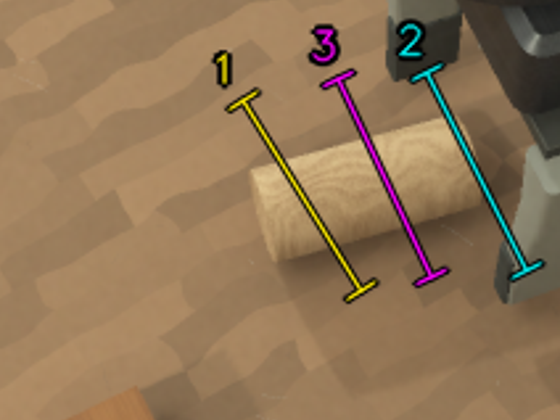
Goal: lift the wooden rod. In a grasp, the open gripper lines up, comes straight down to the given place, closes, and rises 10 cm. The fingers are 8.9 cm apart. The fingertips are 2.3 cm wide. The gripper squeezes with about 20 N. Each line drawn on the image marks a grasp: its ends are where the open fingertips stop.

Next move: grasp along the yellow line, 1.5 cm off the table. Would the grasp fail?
No.
